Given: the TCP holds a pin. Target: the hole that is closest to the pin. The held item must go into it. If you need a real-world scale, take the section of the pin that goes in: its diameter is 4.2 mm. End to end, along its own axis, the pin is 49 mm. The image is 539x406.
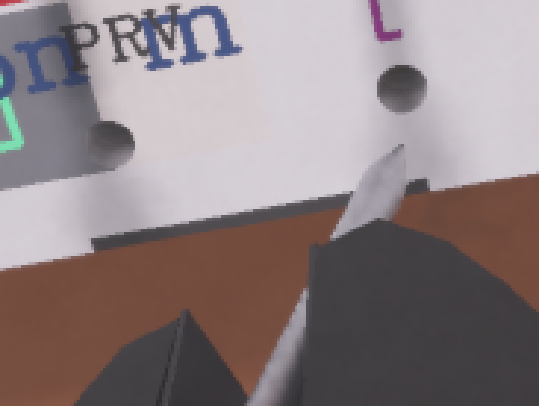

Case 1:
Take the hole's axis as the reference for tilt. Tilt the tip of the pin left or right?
Left

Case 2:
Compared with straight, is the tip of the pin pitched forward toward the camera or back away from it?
The tip is pitched forward toward the camera.

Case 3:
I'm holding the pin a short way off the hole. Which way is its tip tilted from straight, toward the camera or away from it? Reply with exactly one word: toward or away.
toward

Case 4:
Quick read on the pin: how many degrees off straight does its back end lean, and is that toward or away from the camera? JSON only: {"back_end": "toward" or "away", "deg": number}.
{"back_end": "away", "deg": 7}

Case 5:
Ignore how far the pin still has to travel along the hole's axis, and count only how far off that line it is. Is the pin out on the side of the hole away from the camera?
Yes

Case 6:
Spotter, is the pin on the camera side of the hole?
No

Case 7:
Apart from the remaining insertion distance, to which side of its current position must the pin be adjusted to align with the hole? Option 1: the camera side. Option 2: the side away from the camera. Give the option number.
1
